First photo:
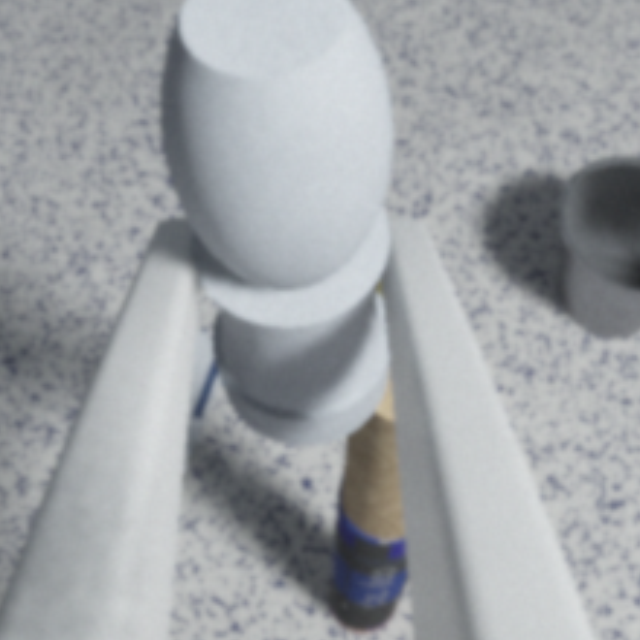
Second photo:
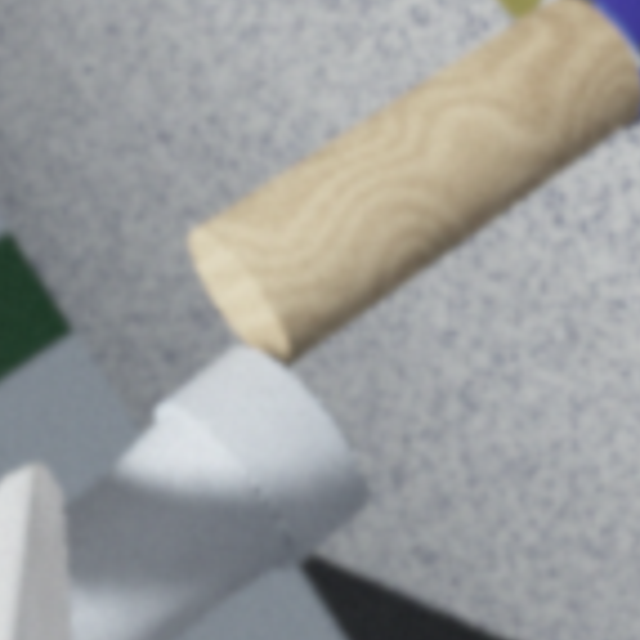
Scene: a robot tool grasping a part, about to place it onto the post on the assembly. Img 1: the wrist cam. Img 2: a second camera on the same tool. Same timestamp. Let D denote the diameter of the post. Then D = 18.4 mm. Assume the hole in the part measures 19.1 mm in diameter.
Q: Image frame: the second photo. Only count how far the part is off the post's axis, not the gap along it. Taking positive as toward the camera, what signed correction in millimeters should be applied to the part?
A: +3.6 mm
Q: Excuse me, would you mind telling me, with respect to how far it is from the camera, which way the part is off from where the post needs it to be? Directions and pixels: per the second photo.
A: Too far from the camera
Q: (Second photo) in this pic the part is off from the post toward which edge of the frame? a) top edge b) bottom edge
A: b
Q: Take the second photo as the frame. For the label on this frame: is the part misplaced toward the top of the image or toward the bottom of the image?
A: Bottom
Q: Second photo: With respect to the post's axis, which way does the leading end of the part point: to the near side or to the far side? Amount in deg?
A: 4.2 deg to the far side
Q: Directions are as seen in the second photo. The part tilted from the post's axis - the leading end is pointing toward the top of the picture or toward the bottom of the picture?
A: up
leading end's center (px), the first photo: (305, 367)
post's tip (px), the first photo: (416, 367)
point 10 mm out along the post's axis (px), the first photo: (424, 333)
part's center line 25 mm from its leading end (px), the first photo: (295, 284)
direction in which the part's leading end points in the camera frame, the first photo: [0.06, 0.52, 0.85]
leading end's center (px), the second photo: (298, 428)
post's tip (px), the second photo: (239, 300)
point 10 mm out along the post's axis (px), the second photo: (166, 350)
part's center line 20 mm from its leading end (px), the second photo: (163, 538)
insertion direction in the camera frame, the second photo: [0.81, -0.55, 0.23]
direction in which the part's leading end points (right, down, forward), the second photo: [0.76, -0.58, 0.31]
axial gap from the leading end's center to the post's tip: 1.9 mm
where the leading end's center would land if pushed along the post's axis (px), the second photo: (312, 419)
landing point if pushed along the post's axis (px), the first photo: (305, 373)
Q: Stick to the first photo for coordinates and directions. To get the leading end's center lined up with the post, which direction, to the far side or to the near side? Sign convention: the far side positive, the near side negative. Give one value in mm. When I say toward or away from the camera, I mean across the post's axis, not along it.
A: 2.7
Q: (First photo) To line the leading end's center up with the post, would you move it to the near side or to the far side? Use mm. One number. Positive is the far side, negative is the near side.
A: 2.7
